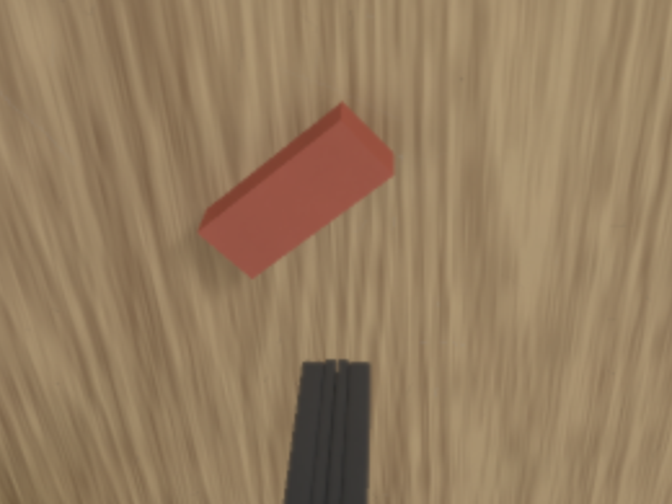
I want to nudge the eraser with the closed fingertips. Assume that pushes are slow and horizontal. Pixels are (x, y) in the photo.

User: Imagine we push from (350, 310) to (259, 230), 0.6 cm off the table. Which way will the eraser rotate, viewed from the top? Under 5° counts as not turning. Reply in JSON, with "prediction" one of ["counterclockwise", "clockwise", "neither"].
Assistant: {"prediction": "clockwise"}
